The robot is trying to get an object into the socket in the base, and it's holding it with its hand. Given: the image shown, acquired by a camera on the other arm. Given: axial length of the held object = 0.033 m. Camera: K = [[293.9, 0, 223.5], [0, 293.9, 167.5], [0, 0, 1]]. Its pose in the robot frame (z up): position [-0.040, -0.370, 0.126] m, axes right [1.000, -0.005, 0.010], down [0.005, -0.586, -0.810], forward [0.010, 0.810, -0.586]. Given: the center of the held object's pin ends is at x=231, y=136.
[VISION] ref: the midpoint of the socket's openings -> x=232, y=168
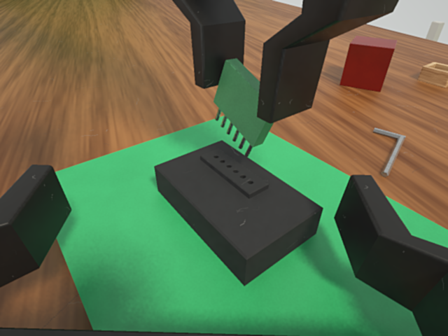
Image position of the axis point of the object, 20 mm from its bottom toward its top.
x=244, y=105
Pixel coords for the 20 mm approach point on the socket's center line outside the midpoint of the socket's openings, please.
x=233, y=130
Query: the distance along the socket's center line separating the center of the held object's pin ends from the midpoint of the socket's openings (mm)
9.3
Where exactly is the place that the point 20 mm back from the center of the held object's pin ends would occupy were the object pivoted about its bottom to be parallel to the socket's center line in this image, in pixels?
x=232, y=97
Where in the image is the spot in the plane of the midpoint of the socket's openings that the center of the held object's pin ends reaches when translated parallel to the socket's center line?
x=230, y=152
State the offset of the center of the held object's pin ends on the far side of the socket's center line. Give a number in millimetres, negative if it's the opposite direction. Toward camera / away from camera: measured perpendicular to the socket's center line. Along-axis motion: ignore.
13.6
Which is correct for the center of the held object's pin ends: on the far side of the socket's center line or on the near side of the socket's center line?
far side
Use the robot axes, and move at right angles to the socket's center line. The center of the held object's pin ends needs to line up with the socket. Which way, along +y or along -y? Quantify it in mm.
13.6 mm -y
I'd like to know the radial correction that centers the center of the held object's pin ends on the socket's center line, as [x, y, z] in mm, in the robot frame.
[0.4, -13.6, 0.0]
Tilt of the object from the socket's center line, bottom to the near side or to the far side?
far side
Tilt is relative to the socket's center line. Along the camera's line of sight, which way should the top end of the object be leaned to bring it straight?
Away from the camera
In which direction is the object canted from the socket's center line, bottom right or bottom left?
left
